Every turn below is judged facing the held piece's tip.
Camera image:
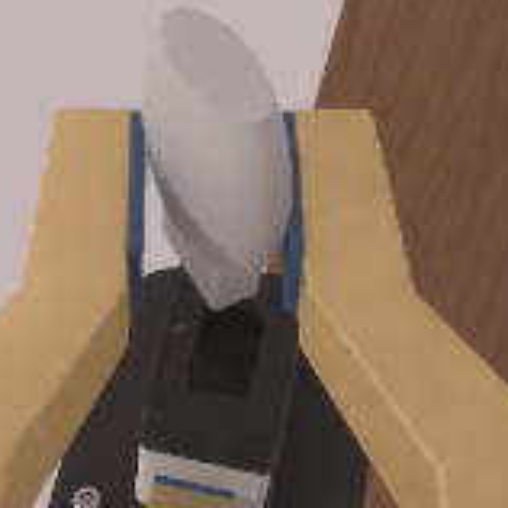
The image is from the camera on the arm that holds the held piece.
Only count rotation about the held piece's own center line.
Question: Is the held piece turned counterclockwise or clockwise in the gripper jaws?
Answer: clockwise
